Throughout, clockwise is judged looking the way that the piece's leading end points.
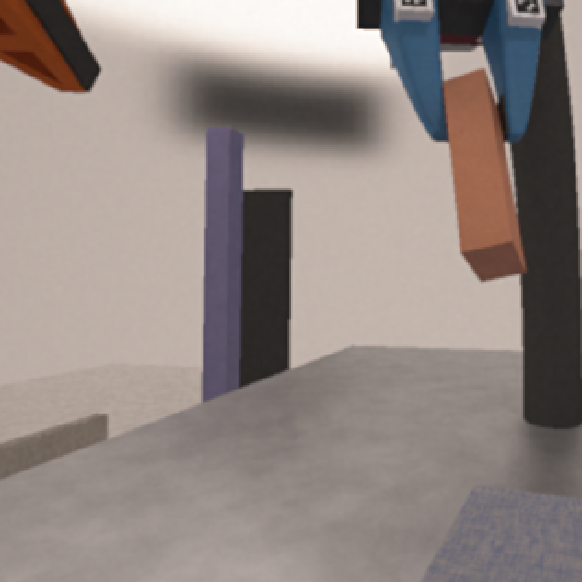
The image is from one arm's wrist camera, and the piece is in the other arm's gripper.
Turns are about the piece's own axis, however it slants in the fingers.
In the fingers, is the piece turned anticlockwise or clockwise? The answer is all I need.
clockwise
